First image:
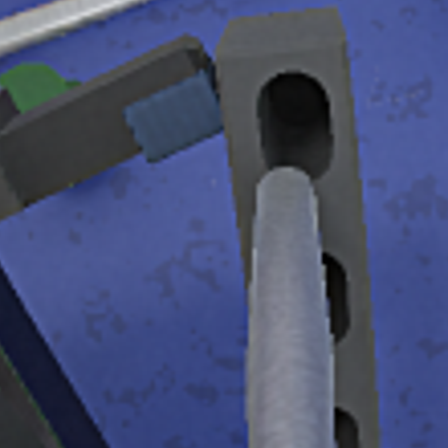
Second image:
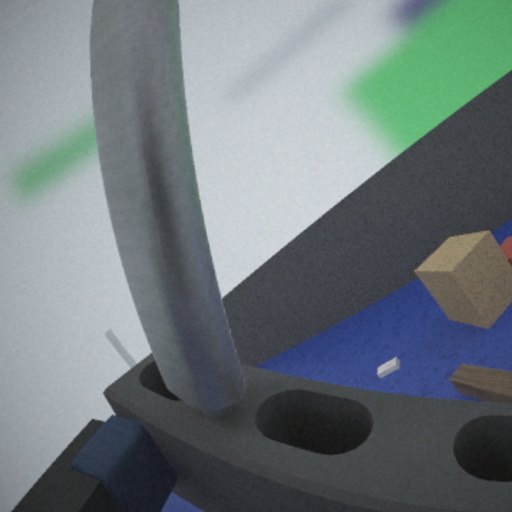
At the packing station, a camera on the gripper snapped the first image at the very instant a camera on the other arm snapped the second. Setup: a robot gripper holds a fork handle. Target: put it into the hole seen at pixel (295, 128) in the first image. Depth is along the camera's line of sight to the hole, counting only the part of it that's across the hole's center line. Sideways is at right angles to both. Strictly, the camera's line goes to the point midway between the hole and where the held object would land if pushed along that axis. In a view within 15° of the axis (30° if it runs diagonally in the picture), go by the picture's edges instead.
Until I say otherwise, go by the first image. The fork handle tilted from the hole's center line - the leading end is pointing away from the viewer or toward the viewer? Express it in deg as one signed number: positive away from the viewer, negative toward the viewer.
0

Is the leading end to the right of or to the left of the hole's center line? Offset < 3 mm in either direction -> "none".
none

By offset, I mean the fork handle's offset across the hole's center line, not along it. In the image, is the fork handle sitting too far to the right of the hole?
No

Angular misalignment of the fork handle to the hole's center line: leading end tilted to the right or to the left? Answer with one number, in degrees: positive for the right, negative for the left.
-2

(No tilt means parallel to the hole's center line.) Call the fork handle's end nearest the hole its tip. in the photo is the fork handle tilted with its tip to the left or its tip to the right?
left

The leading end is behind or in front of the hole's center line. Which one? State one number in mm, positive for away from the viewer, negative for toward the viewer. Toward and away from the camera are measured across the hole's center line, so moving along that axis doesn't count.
12.4

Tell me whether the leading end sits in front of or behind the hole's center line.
behind

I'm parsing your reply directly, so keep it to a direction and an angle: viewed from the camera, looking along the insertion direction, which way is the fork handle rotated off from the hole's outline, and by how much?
clockwise 4°

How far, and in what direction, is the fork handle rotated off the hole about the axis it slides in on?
4 degrees clockwise

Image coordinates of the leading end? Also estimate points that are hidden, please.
(285, 206)

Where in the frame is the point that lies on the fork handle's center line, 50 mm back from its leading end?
(290, 363)

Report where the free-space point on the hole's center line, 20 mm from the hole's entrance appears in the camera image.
(294, 168)

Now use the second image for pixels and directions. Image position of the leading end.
(211, 402)

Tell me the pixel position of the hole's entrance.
(175, 376)

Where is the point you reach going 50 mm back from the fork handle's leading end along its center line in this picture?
(133, 67)

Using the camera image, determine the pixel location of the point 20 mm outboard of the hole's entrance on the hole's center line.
(138, 279)

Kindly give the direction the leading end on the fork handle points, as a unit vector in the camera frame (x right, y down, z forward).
[0.11, 0.95, 0.30]

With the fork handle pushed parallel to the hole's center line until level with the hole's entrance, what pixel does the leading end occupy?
(212, 404)

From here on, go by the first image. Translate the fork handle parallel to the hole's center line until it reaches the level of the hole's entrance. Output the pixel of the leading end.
(285, 206)

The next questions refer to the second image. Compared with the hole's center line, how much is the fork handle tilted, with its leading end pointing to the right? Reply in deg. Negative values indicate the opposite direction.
-1

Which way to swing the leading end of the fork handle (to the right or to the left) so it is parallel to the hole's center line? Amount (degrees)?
right, 1 deg
